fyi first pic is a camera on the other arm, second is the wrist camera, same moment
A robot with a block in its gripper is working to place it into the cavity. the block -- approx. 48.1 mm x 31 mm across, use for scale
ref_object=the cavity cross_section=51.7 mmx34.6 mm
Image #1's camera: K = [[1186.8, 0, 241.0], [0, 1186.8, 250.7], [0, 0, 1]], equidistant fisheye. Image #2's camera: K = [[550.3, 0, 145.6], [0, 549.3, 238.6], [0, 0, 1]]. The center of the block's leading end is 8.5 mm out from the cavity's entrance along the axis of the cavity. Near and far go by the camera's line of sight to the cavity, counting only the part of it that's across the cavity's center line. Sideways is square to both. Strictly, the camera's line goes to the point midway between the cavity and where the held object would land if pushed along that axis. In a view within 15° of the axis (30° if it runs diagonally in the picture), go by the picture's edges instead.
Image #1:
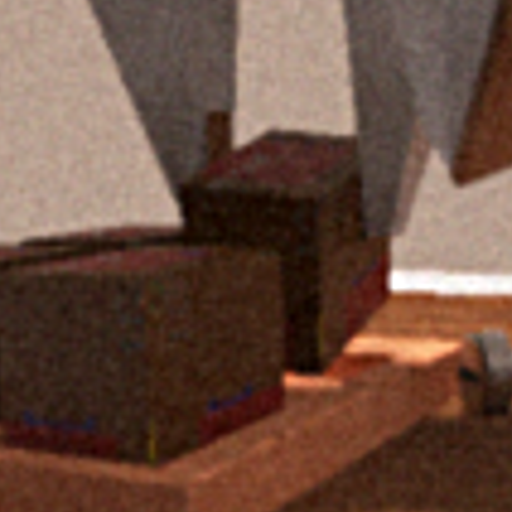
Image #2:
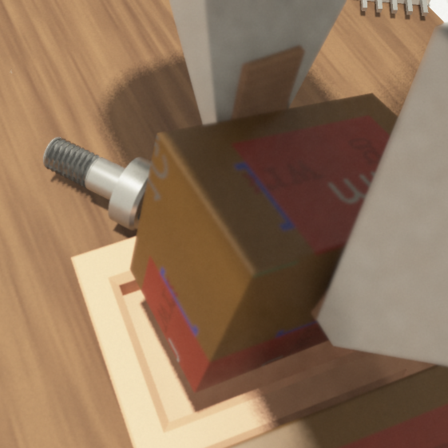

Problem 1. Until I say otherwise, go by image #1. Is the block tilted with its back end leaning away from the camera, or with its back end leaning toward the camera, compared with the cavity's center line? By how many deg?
Toward, 14.9°
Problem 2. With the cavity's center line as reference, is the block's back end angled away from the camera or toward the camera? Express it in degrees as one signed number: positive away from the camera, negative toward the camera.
-14.9
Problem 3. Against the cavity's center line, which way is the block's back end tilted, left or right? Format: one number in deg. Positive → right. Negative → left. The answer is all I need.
1.5
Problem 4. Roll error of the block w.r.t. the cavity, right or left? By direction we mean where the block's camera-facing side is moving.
Right
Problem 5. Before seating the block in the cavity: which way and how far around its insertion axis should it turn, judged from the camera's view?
clockwise 4.2°
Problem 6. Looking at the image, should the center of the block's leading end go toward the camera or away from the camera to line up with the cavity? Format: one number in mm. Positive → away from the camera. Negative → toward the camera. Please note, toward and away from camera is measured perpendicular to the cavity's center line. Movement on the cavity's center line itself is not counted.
1.0
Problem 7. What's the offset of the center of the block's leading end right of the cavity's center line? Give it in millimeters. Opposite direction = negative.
-0.6
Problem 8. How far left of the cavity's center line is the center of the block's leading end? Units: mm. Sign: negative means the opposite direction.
0.6
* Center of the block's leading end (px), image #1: [293, 326]
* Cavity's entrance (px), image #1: [297, 361]
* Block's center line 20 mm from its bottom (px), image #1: [293, 243]
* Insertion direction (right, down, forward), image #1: [0.04, 1.00, 0.09]
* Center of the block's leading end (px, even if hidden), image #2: [255, 295]
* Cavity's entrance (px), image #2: [245, 310]
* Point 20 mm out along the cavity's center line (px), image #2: [259, 275]
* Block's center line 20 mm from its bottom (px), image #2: [285, 238]
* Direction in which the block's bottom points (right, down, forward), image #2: [-0.14, 0.63, 0.76]
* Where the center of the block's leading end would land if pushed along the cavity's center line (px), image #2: [250, 308]
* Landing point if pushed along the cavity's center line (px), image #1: [294, 362]
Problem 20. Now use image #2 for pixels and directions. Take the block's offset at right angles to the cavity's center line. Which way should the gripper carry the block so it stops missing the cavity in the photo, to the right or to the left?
It should carry it to the left.
